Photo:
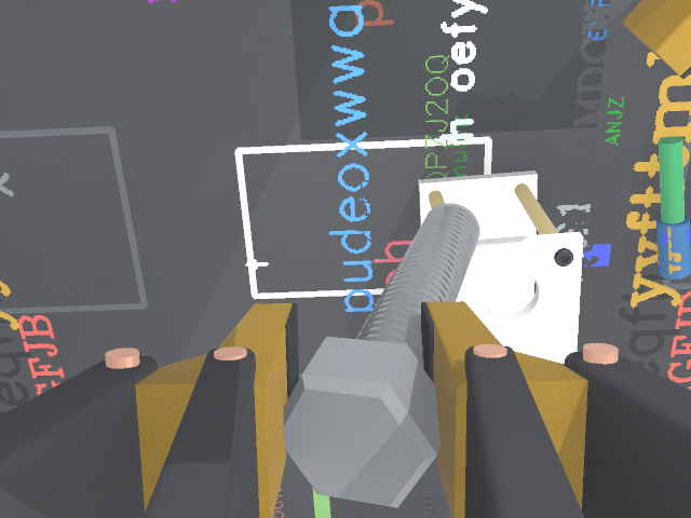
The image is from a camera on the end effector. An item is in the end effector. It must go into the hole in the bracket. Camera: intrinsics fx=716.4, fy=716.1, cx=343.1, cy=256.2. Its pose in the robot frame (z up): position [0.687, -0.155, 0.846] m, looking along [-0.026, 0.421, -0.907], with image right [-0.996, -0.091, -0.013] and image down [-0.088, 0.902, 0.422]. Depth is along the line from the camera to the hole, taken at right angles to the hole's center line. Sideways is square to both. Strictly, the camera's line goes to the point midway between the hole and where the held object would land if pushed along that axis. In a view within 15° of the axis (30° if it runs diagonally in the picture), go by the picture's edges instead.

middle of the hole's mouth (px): x=510, y=295
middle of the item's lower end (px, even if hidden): x=451, y=229
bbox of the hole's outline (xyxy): [481, 269, 539, 320]
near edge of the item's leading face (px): x=443, y=205
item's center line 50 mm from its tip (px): x=410, y=317
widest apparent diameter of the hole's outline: 59 px
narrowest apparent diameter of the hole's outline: 50 px
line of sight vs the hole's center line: 30°
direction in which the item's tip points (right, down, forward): [0.31, -0.41, 0.86]
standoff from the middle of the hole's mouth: 4 mm
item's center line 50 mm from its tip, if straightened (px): x=481, y=320
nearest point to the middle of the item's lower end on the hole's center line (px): x=513, y=302
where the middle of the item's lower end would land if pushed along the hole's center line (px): x=450, y=223

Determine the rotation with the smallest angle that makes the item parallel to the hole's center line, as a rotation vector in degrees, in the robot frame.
[2, -17, 0]

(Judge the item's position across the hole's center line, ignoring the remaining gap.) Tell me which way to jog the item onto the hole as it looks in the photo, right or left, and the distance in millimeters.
Right, 9 millimeters

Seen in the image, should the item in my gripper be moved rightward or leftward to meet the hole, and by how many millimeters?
Rightward, 9 mm

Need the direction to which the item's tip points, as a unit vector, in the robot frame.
[-0.29, -0.04, -0.95]

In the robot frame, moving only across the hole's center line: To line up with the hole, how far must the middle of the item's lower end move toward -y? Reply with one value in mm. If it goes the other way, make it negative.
-21

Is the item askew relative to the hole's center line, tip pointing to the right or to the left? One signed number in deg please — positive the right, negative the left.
16

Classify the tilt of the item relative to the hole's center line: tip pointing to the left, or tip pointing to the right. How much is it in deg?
right, 16°

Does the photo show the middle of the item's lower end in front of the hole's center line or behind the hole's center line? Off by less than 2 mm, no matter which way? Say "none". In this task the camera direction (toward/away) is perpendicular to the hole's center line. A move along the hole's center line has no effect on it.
in front

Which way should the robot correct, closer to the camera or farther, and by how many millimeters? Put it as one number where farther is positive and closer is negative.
+28 mm
